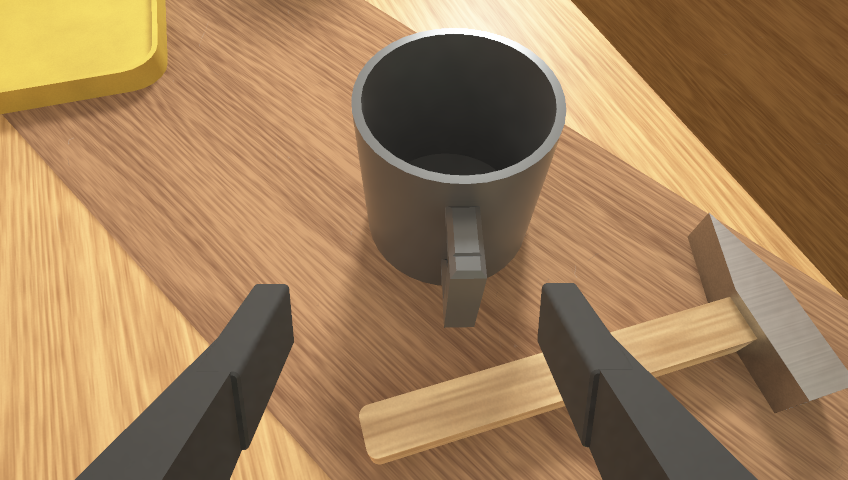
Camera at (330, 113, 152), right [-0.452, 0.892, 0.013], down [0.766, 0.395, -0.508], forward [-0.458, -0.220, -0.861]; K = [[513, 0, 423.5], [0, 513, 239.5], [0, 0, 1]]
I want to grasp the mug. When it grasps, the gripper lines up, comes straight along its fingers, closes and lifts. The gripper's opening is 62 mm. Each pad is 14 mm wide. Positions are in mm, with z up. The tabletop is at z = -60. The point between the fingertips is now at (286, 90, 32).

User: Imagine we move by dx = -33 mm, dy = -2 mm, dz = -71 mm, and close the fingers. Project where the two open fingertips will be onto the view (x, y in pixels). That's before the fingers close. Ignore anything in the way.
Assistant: (372, 313) and (526, 312)

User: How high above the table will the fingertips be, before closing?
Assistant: 21 mm

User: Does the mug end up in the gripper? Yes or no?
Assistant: Yes

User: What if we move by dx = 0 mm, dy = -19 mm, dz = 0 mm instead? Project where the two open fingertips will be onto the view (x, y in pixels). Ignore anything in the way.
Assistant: (229, 282) and (469, 281)

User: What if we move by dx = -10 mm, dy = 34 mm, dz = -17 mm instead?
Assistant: (428, 360) and (654, 359)

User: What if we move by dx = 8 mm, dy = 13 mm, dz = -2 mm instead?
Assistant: (317, 369) and (574, 367)

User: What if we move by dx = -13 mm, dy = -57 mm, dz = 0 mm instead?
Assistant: (151, 191) and (368, 191)

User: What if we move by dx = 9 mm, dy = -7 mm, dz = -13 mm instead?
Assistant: (264, 349) and (495, 348)

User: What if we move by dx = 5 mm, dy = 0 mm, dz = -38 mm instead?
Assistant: (309, 374) and (510, 373)

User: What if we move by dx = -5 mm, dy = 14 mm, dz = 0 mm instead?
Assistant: (348, 322) and (596, 321)

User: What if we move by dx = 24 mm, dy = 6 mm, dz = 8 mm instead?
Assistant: (244, 405) and (536, 403)
